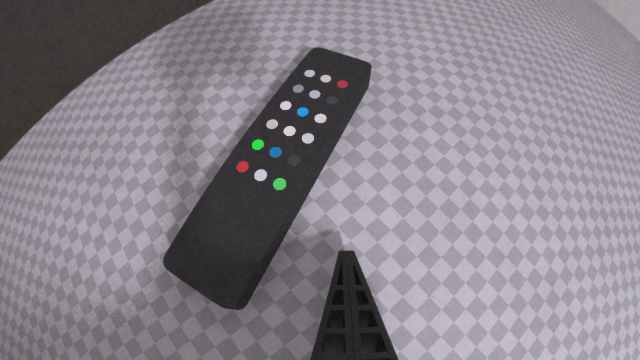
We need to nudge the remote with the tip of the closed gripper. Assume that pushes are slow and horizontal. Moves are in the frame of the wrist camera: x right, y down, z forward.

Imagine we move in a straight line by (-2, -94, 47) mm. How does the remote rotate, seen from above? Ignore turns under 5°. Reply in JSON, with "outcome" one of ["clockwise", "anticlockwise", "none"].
{"outcome": "anticlockwise"}

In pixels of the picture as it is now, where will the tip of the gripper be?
(335, 101)

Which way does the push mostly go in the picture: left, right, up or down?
up

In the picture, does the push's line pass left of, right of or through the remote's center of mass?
Right of it
